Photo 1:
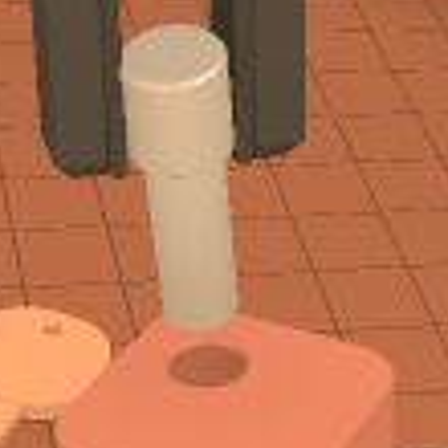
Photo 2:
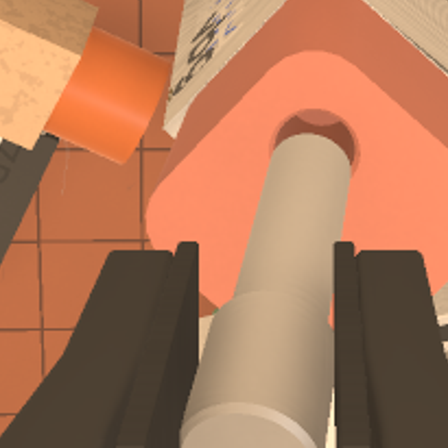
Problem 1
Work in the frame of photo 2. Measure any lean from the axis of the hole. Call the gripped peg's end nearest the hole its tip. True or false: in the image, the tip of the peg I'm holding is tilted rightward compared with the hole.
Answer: True
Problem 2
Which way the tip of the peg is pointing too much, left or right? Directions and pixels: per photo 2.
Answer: It points too much to the right.
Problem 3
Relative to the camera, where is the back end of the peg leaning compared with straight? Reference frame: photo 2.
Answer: Away from the camera
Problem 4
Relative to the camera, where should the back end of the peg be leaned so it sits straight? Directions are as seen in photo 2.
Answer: Toward the camera
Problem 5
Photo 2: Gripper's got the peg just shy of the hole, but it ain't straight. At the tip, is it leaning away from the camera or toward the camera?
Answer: Toward
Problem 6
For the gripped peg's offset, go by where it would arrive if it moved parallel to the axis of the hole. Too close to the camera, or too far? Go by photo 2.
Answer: Too close.
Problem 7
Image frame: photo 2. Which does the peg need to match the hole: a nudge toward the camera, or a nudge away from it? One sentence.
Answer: It needs a nudge away from the camera.
